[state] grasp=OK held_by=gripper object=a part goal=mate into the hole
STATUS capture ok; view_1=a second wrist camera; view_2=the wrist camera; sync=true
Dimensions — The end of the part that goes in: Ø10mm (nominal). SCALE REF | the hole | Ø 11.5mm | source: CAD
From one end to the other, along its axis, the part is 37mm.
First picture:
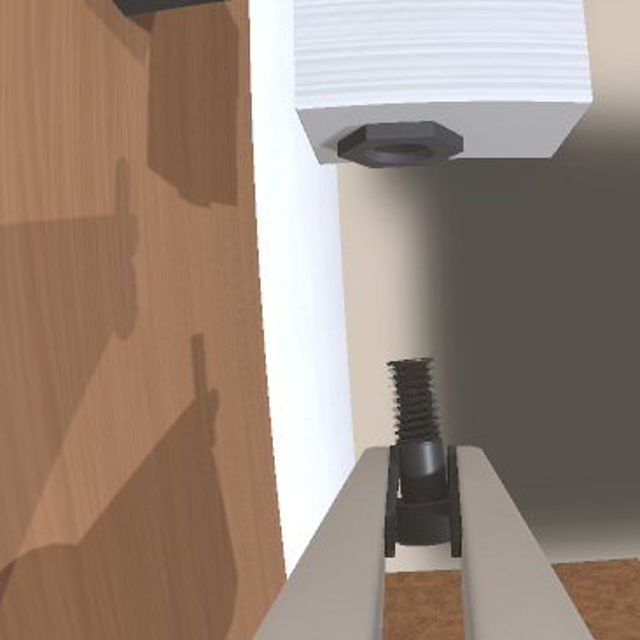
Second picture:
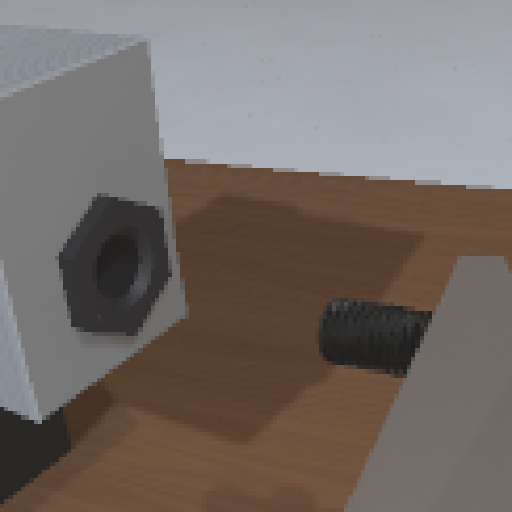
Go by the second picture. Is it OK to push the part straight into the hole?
No. Tilt the part's tail end 2° down in the image and 3° away from the camera, pivoting on its leading end. Move the part 1.4 mm up in the image and 2.0 mm away from the camera. Then slide it straight in.

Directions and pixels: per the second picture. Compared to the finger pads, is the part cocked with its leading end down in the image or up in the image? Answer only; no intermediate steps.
down
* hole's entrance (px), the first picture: x=400, y=153
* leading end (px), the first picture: x=410, y=359
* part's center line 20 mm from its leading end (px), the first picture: x=420, y=458
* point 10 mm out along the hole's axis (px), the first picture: x=402, y=199
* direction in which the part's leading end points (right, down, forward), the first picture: [-0.11, -0.99, -0.13]
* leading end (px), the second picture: x=334, y=330
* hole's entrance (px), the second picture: x=124, y=268
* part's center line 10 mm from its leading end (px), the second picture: x=394, y=340
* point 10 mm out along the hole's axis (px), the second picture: x=168, y=280
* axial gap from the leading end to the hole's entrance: 43.3 mm
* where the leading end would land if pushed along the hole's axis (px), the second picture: x=114, y=274
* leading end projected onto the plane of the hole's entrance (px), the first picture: x=401, y=150
